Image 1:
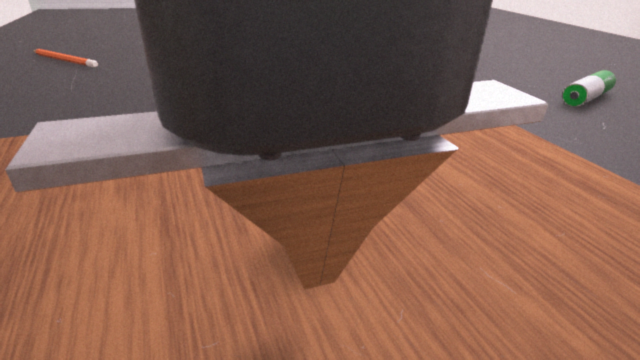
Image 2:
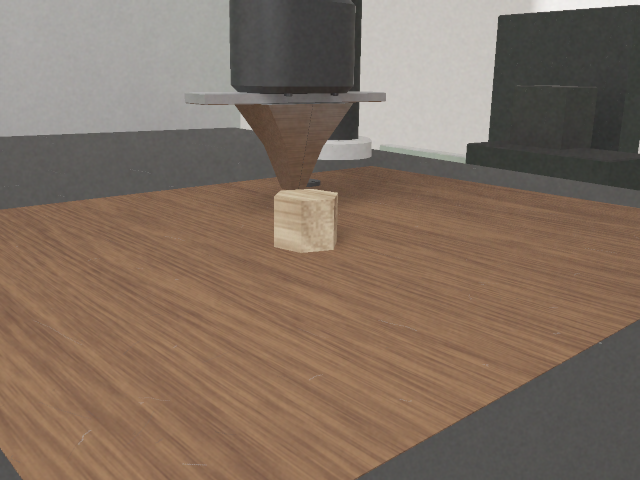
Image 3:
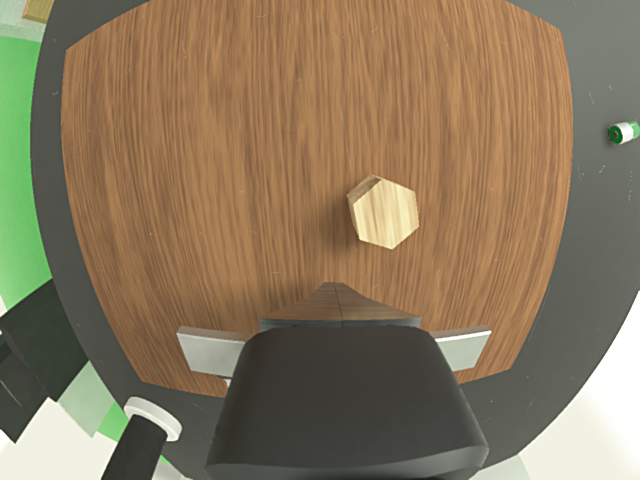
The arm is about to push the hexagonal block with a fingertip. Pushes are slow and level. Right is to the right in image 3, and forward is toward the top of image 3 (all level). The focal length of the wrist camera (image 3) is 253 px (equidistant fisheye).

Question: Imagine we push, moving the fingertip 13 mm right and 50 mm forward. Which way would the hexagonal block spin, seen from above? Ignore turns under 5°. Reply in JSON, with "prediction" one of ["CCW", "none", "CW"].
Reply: {"prediction": "CW"}
